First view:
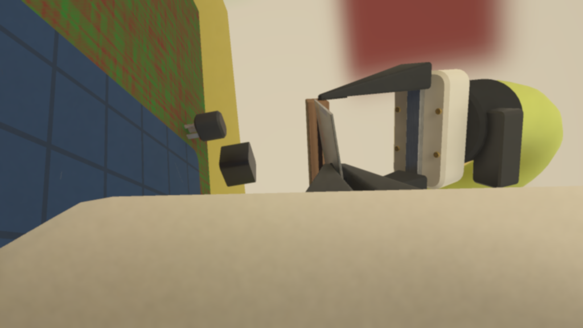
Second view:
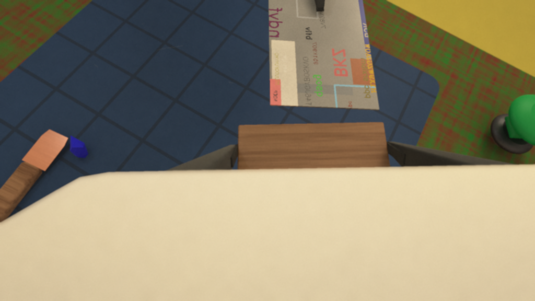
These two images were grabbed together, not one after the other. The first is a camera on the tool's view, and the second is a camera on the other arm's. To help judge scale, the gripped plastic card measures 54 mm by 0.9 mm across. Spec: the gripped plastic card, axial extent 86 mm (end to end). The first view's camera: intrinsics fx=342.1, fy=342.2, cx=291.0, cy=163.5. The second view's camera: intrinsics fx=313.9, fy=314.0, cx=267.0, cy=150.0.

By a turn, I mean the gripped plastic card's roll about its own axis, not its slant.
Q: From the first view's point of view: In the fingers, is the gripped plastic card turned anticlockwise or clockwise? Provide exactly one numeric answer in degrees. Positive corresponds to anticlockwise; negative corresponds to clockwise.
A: 9.4
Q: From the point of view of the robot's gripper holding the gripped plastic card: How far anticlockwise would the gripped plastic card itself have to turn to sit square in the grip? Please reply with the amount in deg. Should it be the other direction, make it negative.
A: -9.4
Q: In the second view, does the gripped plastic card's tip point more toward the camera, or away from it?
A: toward
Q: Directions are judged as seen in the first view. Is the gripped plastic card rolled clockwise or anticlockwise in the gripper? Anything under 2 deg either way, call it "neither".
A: anticlockwise
